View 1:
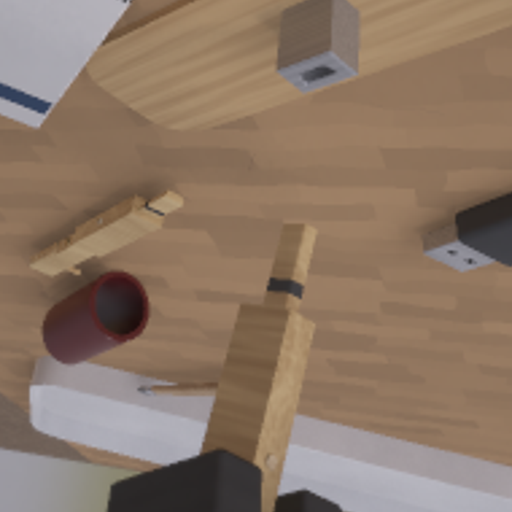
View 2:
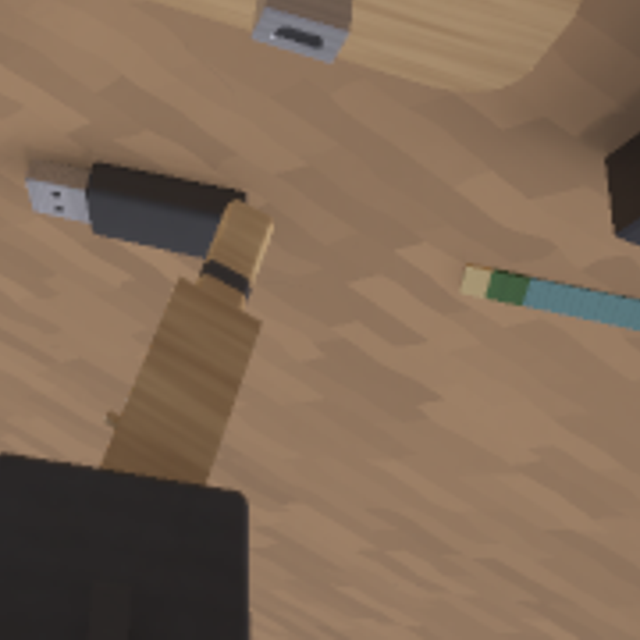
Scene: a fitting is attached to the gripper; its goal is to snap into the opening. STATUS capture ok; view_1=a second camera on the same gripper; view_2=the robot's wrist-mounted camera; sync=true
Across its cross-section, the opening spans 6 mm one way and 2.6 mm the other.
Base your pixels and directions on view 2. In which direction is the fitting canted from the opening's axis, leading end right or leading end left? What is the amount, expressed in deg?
right, 11 degrees
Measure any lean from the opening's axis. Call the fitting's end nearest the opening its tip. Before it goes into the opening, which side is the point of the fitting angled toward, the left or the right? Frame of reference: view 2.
It's angled toward the right.
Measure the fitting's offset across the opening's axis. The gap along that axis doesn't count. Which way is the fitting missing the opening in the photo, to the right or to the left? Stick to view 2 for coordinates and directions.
It's missing it to the left.
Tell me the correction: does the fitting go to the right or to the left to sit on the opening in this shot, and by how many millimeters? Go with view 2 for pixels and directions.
To the right, 2.7 millimeters
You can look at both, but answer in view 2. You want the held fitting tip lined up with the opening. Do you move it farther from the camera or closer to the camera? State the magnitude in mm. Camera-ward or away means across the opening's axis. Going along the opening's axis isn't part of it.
closer, 0.7 mm
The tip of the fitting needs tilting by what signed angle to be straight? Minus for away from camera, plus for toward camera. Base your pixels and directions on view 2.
+4°
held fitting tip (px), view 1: (298, 226)
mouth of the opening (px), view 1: (316, 74)
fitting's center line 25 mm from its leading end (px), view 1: (250, 421)
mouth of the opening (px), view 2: (299, 37)
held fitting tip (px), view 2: (252, 212)
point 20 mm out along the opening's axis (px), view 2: (281, 182)
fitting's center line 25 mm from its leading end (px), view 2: (168, 432)
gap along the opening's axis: 23.8 mm
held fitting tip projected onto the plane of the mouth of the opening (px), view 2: (276, 37)
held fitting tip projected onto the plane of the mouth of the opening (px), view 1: (308, 83)
